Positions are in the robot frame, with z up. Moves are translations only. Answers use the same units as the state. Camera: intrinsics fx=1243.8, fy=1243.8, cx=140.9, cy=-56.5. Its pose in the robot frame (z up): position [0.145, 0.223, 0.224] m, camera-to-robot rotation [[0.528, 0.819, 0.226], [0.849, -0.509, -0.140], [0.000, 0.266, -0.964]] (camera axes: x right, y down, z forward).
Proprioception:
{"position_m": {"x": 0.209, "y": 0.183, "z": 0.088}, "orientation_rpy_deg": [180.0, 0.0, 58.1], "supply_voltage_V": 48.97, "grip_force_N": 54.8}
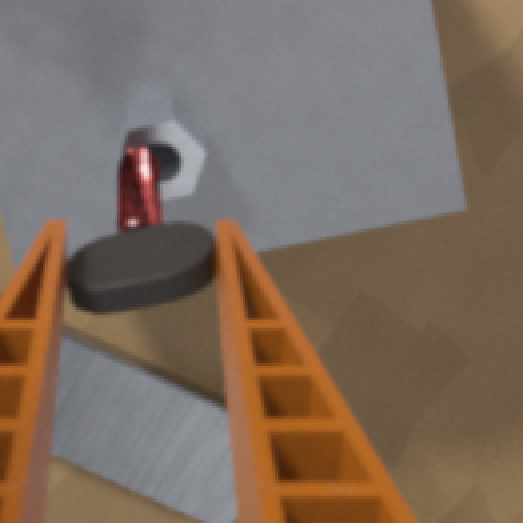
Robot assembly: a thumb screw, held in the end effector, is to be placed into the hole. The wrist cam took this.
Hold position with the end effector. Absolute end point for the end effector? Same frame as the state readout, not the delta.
{"x": 0.209, "y": 0.183, "z": 0.088}
